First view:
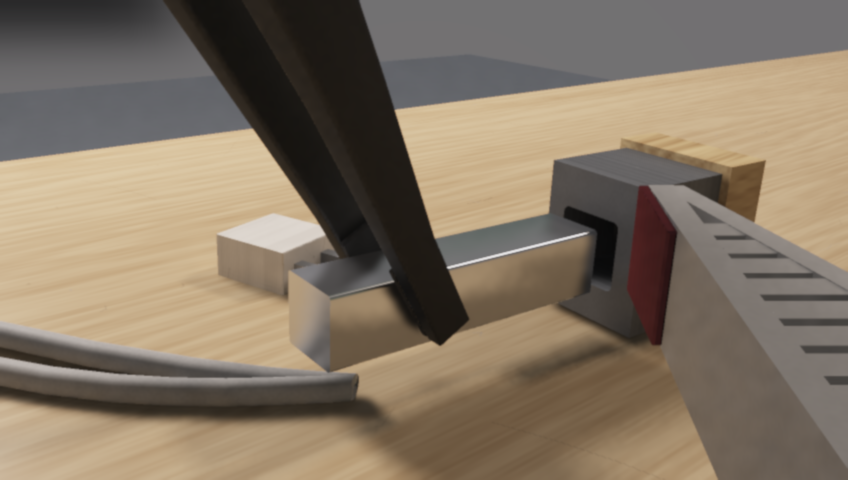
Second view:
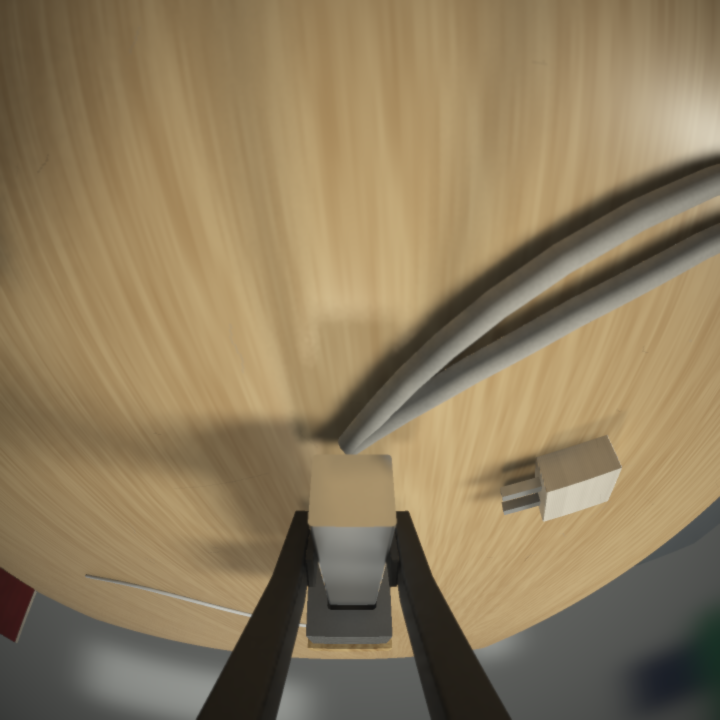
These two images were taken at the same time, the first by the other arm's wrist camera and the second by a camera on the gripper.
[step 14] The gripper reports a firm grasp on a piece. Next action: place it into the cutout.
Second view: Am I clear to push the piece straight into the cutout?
Yes. It's lined up and straight, so guide it straight in.

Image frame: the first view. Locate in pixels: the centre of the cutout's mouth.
(587, 248)

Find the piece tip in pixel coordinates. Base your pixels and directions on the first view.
(568, 252)

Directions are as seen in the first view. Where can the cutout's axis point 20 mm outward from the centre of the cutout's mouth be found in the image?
(532, 262)

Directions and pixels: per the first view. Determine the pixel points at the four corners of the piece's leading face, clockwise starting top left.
(548, 212), (597, 230), (590, 294), (542, 272)

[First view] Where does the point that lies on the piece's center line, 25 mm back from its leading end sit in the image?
(497, 271)

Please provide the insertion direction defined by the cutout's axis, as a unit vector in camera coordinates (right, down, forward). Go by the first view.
[0.80, -0.17, 0.58]

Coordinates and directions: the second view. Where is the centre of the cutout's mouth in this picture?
(351, 587)

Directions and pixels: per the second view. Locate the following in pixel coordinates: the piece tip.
(352, 583)

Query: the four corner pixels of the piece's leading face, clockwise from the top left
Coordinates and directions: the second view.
(329, 562), (374, 562), (375, 604), (328, 604)

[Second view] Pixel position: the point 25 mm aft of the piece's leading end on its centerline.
(352, 564)

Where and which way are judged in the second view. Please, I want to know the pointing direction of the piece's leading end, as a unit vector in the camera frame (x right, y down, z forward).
[-0.02, 0.75, 0.67]

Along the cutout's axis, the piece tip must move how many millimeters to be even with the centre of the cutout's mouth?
6.8 mm

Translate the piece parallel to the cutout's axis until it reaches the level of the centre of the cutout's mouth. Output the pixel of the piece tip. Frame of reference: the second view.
(352, 587)

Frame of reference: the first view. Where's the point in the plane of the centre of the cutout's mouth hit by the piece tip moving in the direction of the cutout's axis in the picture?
(586, 247)
